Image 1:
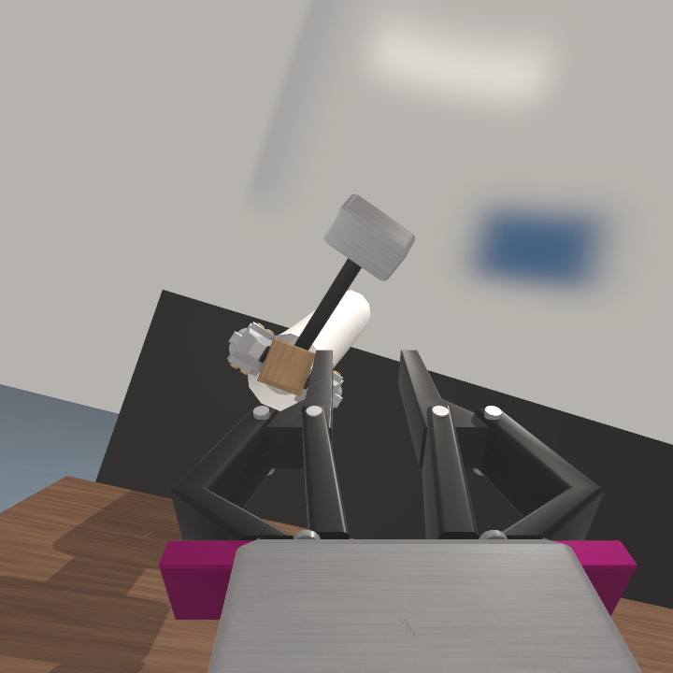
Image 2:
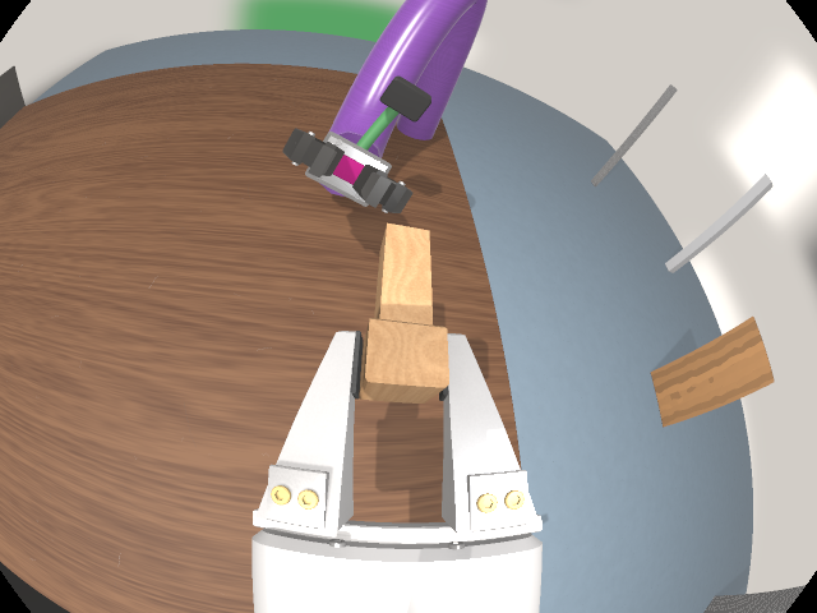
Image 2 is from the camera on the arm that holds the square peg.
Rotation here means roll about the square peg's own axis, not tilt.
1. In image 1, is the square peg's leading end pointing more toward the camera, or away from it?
toward

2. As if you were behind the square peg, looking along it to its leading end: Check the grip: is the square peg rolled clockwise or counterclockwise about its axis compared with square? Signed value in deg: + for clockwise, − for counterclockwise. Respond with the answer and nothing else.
+11.5
